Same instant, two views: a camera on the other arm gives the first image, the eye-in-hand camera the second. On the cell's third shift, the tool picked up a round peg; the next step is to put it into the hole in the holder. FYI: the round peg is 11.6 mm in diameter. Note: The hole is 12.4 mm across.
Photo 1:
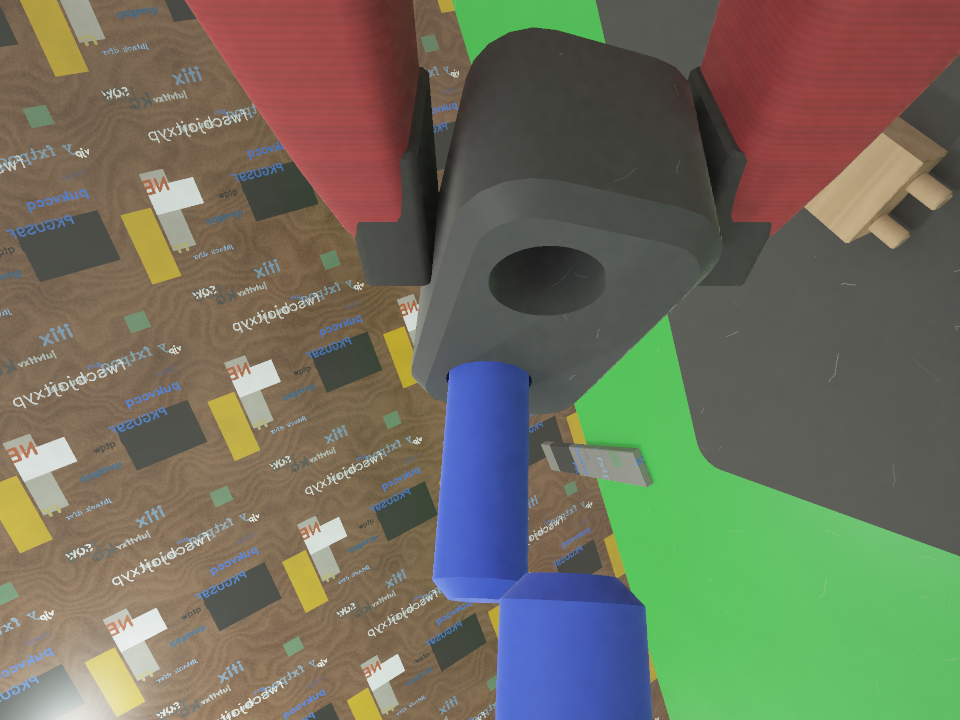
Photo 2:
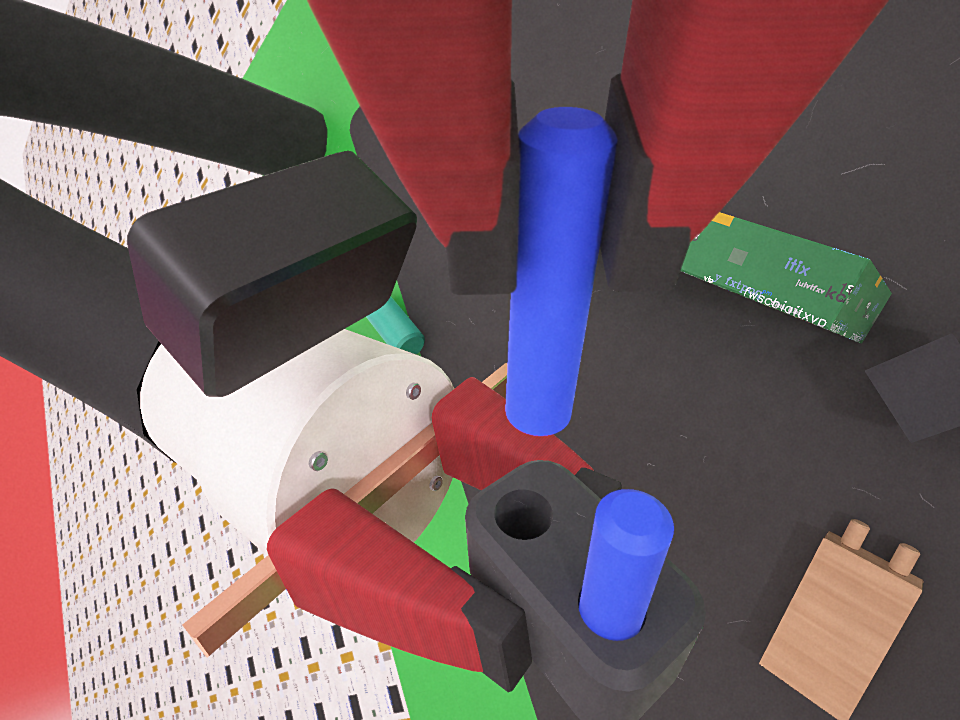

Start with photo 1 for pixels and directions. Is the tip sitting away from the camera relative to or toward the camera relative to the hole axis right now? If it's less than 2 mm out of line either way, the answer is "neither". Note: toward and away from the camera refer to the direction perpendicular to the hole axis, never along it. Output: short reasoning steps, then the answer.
Photo 1: tip at (570, 576), hole at (547, 284)
Photo 2: tip at (537, 417), hole at (523, 513)
Let g be the gap along the axis, d the offset away from photo 1's camera, and s the offset to the right in photo 1
s ≈ 1.6 mm
In photo 1 it looks 24.0 mm out along the axis: 0.81 g + 0.58 d - 0.01 s = 24.0
In photo 2 it looks 1.9 mm across the axis (right is positive): 0.89 d + 0.45 s = 1.9
Solving: g = 28.7 mm, d = 1.3 mm
Answer: neither
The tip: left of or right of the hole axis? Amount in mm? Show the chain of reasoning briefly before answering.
Tip at (570, 576), hole at (547, 284)
Gap along the axis ≈ 28.5 mm
Pushed straight in, it lands at (562, 290)
Its miss has a component of 15.3 px right
Scale that way ≈ 9.51 px/mm
Offset = 15.3 / 9.51 = 1.6 mm
Answer: 1.6 mm right
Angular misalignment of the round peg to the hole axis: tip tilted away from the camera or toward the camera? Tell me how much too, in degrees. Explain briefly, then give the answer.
If it were straight, the round peg would be seen about 84° from end-on
It's seen about 87° from end-on
Its rear end leans 87 - 84 = 3° away from the camera, so its tip points toward the camera
Answer: 3 degrees toward
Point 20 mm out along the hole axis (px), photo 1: (549, 470)
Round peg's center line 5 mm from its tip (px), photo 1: (571, 644)
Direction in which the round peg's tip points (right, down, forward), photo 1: [0.05, -0.91, 0.42]
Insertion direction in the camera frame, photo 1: [0.04, -0.89, 0.46]
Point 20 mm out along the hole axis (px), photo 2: (525, 451)
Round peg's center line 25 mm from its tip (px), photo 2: (549, 305)
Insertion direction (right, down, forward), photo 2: [0.02, 0.77, 0.64]
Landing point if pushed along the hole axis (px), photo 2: (532, 510)
